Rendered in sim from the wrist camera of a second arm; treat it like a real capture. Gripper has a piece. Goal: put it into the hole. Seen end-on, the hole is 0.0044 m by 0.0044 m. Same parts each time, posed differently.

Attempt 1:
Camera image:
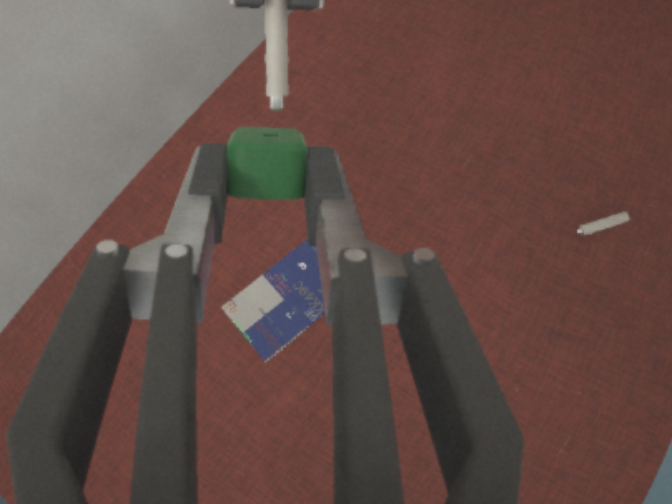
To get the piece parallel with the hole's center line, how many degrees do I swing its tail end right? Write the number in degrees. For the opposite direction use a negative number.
3
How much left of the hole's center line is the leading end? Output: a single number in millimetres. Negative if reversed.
-1.9
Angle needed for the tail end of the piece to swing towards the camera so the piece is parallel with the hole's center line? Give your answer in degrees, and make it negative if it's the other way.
0
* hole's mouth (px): (270, 135)

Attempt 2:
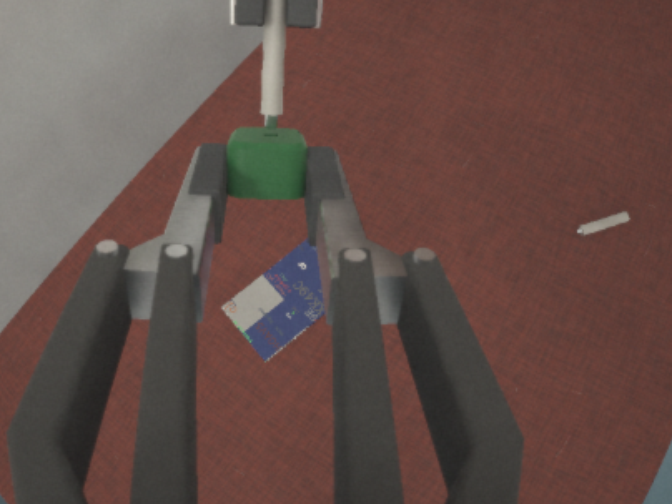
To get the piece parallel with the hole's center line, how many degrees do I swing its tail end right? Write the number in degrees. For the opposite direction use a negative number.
0
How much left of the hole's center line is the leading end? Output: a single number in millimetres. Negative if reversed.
0.0
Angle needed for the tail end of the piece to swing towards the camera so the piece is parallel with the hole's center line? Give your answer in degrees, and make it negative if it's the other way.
0
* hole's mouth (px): (270, 135)

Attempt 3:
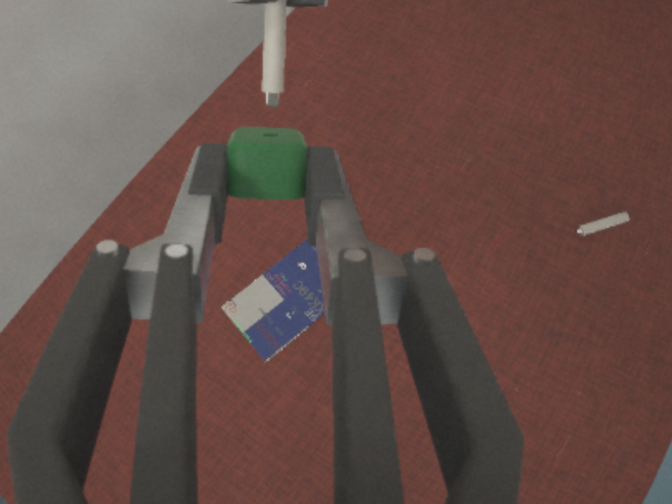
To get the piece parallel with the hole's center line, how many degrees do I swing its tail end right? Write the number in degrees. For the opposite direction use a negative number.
0
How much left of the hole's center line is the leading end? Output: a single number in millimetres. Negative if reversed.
-0.1
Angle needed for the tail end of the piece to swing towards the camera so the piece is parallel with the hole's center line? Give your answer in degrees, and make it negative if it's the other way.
0
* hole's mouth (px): (270, 135)

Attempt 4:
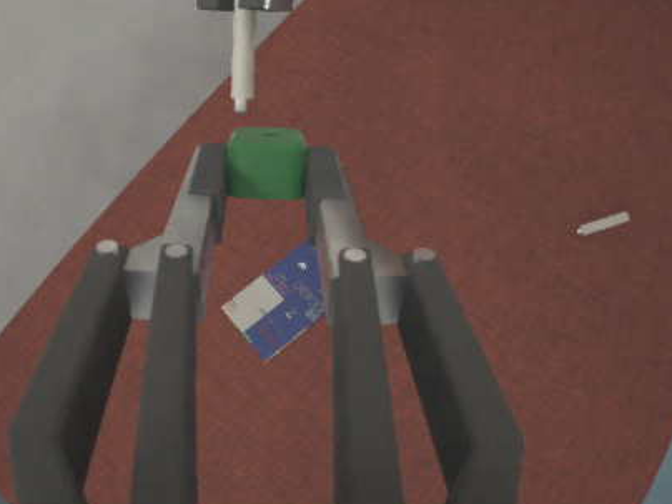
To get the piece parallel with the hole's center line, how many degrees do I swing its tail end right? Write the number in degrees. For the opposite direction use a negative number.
0
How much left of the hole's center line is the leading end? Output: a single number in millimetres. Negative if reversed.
8.9
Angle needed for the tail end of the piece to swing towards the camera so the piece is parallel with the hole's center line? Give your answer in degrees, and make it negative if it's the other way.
0
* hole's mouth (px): (270, 135)
